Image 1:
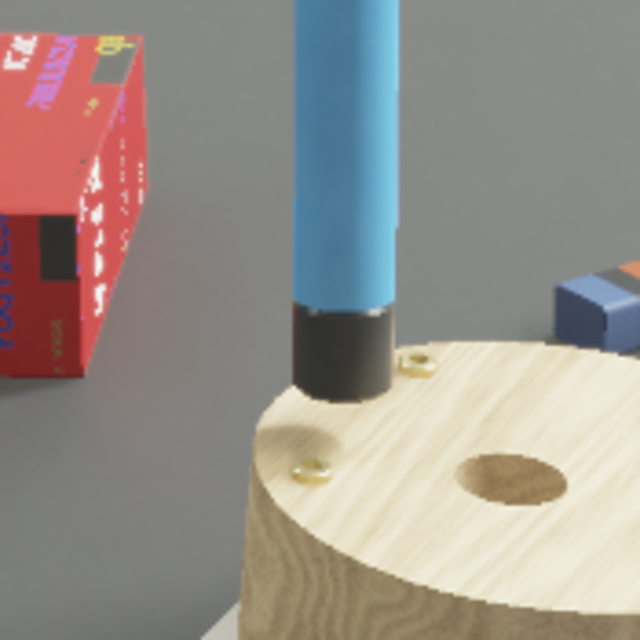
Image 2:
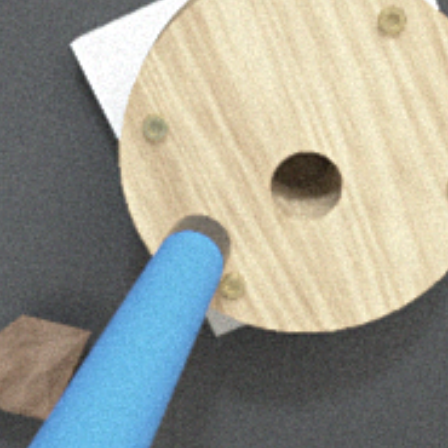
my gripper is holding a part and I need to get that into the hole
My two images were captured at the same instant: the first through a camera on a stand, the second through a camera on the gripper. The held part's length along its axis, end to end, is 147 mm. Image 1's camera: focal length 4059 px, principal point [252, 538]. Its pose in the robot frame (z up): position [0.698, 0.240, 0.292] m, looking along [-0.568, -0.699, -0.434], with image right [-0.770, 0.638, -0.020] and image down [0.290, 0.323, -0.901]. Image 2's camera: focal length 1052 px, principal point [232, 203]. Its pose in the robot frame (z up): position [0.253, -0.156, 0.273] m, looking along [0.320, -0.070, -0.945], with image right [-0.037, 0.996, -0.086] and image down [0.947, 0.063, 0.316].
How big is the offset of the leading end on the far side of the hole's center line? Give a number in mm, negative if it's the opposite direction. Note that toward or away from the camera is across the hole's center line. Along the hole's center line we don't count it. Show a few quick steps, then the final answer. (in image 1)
Image 1: leading end at [343, 389], hole at [511, 479]
Image 2: leading end at [199, 244], hole at [306, 186]
Let g be the gap along the axis, d the offset away from image 1's camera, and s the offset to the right in image 1
s ≈ -26.1 mm
In image 1 it looks 10.4 mm out along the axis: 0.89 g + 0.45 d + 0.01 s = 10.4
In image 2 it looks 5.9 mm out along the axis: 0.27 g - 0.86 d - 0.43 s = 5.9
Solving: g = 7.6 mm, d = 8.6 mm
=> +8.6
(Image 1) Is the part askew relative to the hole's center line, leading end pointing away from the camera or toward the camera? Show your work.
Leading end at [343, 389]
50 mm back along its center line: [346, 62]
If it were straight, that would be at [373, 76]
The difference has a component of 13.5 px away from the camera
At about 2.55 px/mm, that's 13.5 / 2.55 = 5.3 mm
Its tail end leans asin(5.3 / 50) = 6° that way, so its leading end points toward the camera
=> toward
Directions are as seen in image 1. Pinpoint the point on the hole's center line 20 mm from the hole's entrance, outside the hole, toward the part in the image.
[525, 357]
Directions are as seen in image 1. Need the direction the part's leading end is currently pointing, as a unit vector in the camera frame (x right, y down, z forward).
[0.00, 0.93, 0.37]
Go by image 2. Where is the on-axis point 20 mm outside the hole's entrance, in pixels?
[313, 210]
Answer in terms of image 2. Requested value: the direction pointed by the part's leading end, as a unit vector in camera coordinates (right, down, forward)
[0.13, -0.26, 0.96]
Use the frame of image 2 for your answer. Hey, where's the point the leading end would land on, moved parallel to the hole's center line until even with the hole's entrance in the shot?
[200, 234]
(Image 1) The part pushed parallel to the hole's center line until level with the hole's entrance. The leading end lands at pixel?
[338, 435]
